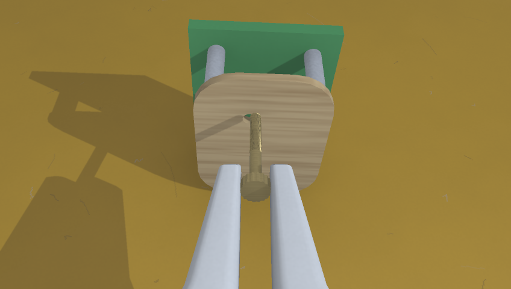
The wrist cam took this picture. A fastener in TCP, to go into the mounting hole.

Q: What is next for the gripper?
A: Swing the fastener's back end 9° away from the camera, pivoting on its leading end. Shift the fastener 1.6 mm left and 3.4 mm away from the camera. Then guide it straight in.
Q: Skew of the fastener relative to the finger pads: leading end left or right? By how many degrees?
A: 0°
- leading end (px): (255, 116)
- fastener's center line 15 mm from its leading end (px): (255, 154)
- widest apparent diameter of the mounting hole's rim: 14 px
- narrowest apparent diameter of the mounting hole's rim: 9 px
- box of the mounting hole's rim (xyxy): [242, 114, 256, 123]
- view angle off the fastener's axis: 38°
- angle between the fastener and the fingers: 10°
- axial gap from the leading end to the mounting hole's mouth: 2.3 mm
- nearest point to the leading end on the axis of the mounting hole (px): (249, 125)
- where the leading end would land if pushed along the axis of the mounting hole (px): (255, 110)
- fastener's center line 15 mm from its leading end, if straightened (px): (255, 161)
